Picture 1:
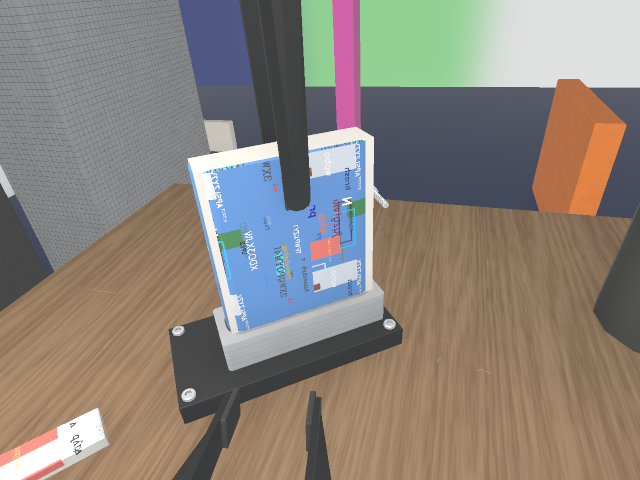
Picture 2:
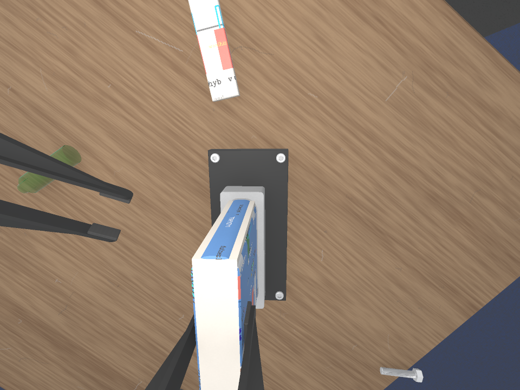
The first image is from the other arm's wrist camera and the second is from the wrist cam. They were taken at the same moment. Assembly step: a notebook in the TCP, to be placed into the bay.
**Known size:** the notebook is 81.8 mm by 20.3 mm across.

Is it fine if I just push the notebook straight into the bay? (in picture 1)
Yes. It's lined up and straight, so push it straight in.
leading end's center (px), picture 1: (299, 301)
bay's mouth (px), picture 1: (299, 301)
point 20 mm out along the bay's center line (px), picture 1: (296, 272)
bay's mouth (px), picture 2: (243, 253)
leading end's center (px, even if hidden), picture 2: (243, 253)
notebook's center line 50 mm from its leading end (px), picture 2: (232, 292)
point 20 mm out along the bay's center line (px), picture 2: (239, 266)
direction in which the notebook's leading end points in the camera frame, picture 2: [0.06, -0.24, 0.97]
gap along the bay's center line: 0.4 mm
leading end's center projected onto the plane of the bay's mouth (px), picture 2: (243, 253)
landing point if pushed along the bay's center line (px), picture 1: (299, 301)
